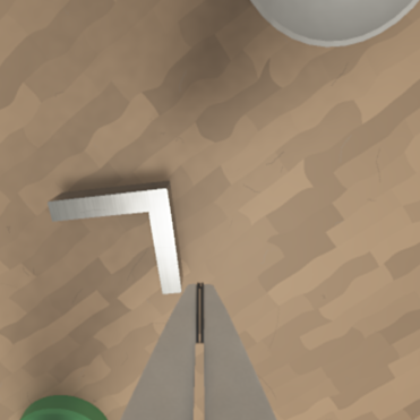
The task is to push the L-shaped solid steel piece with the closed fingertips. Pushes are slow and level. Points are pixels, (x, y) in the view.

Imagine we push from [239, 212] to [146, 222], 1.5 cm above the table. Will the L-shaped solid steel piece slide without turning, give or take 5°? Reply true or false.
true
